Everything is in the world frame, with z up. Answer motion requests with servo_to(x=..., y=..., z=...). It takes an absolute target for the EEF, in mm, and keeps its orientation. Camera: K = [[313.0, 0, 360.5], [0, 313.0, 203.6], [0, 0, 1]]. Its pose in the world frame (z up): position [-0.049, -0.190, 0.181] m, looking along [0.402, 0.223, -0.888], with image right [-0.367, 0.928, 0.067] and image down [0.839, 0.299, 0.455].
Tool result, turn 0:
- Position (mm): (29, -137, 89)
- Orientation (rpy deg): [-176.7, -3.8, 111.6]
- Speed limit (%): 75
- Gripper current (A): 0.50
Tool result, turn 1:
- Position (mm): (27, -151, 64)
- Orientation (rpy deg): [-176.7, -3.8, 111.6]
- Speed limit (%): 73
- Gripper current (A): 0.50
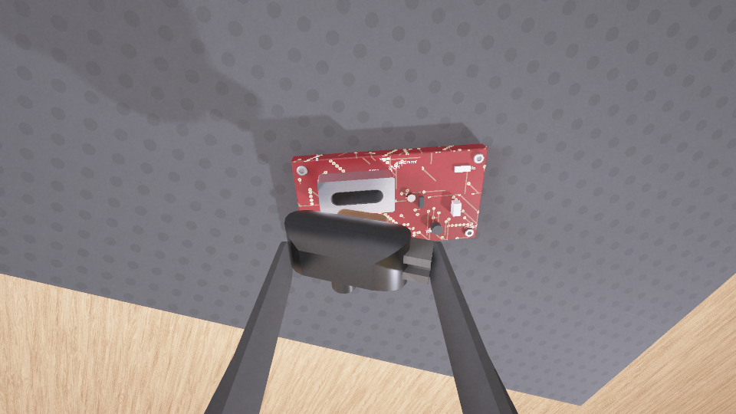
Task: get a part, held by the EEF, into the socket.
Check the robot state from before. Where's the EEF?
(27, -151, 64)

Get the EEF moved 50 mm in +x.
servo_to(x=77, y=-151, z=64)

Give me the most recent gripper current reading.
0.50 A
